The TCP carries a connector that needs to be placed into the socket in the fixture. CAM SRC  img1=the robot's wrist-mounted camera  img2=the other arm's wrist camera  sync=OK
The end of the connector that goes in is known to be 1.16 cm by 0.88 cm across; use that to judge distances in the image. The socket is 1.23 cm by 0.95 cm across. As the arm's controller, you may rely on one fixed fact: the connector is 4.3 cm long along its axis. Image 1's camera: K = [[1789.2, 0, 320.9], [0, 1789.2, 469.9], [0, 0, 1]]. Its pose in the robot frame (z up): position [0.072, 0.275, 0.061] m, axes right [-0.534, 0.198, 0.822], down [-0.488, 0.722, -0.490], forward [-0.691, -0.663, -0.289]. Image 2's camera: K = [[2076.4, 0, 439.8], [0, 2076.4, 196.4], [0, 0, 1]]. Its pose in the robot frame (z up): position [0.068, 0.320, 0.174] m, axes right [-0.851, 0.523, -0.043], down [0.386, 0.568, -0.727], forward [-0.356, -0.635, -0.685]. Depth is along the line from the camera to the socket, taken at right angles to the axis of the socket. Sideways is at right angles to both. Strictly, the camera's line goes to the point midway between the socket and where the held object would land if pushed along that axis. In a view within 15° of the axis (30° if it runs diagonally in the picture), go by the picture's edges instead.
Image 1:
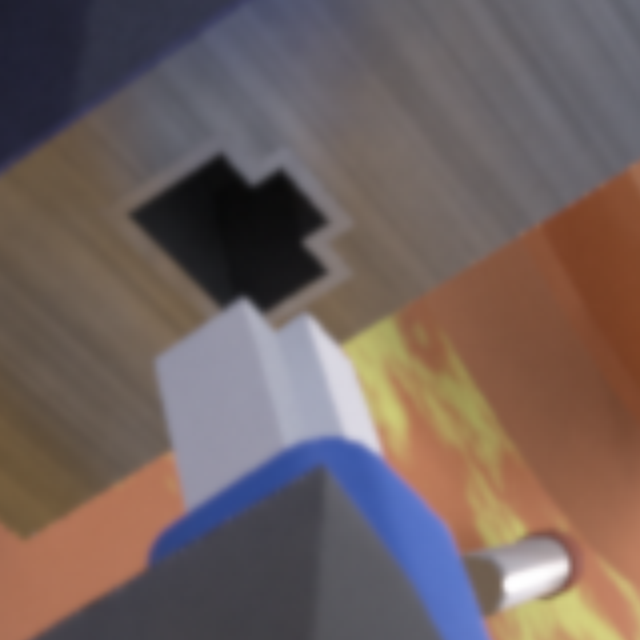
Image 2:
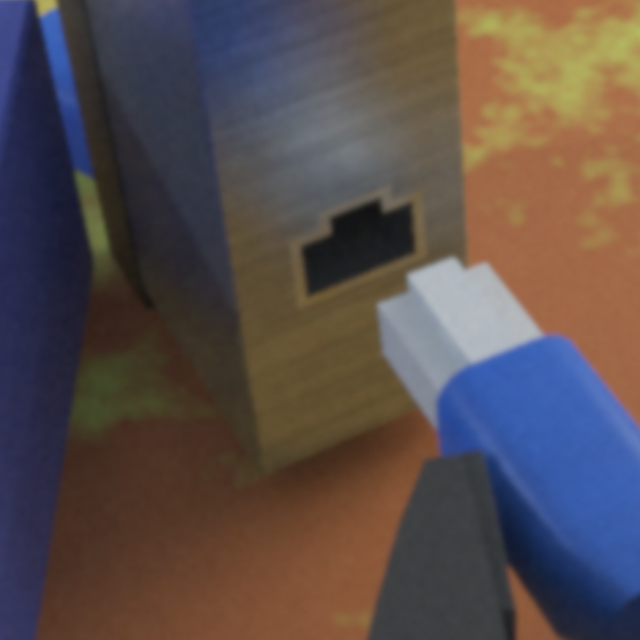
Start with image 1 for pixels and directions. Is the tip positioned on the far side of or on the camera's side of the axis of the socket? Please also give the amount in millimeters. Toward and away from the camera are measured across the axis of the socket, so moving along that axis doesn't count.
4.1 mm to the far side

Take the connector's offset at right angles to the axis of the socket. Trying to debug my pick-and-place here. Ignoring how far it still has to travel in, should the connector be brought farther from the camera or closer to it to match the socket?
Closer

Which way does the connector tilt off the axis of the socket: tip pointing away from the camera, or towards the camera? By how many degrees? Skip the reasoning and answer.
3° away

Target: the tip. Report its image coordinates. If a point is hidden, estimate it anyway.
[254, 383]

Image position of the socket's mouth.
[231, 243]

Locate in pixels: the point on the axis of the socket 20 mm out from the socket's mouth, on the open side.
[279, 464]

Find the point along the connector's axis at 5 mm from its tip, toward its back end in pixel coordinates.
[268, 435]

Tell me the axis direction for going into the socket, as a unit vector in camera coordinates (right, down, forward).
[-0.17, -0.70, 0.70]

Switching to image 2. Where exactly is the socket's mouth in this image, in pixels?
[359, 249]

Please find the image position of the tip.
[433, 306]

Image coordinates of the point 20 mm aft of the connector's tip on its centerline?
[530, 438]

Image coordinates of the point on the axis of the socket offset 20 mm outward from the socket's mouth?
[457, 380]

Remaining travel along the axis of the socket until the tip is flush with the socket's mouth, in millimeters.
8.7 mm

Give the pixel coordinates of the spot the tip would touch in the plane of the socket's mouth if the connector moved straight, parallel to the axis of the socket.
[392, 252]

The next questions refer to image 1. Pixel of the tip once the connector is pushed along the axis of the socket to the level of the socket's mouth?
[235, 294]

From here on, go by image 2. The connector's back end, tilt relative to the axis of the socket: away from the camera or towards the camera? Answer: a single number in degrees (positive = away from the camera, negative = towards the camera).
-4
